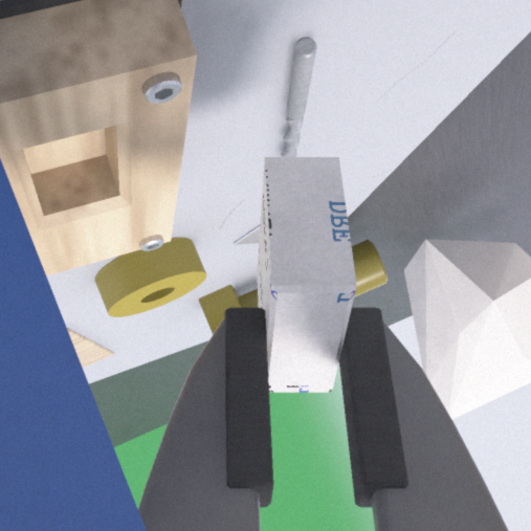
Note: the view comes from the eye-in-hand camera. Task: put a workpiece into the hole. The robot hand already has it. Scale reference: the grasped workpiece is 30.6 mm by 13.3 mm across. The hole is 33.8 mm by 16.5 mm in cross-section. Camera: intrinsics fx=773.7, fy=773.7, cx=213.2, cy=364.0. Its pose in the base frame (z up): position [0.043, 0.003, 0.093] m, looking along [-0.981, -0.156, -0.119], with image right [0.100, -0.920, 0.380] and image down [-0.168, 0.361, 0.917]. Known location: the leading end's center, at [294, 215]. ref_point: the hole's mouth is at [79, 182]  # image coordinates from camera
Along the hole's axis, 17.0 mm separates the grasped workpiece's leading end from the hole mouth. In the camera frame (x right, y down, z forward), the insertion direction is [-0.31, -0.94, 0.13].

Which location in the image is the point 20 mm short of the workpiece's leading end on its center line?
[300, 294]
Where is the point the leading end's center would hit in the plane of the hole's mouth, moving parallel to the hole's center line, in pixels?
[266, 136]
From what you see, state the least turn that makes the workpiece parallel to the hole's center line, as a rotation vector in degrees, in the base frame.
[20, -25, 2]
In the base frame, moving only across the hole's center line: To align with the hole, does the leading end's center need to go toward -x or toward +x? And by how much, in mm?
2.0 mm +x
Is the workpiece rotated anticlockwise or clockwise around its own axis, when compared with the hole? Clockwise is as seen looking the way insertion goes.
anticlockwise
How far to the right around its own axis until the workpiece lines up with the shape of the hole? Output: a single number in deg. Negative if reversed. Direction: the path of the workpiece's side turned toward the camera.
2
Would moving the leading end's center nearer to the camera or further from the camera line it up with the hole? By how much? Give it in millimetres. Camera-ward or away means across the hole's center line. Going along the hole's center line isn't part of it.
9.1 mm nearer
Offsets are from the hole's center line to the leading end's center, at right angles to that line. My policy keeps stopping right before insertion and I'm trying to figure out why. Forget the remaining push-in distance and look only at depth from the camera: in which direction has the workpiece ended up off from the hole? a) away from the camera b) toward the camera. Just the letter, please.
a
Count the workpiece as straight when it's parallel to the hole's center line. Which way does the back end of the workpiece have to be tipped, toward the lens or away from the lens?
Away from the lens
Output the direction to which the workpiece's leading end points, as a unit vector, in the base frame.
[-0.42, -0.39, -0.82]
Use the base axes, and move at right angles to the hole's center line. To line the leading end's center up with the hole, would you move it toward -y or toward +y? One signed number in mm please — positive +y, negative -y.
38.0
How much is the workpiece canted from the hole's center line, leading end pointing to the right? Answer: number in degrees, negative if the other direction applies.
14
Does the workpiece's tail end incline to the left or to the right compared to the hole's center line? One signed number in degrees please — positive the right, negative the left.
-14
